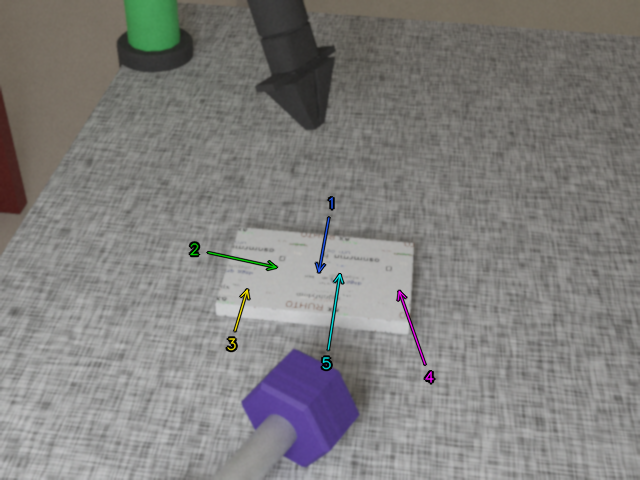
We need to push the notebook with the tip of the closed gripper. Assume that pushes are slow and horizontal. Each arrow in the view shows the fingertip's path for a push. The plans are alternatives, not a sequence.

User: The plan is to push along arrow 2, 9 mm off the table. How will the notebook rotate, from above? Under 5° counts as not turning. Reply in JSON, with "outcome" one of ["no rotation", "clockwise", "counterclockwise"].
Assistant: {"outcome": "no rotation"}

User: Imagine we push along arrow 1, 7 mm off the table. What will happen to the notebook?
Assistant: It slides along with almost no turn.
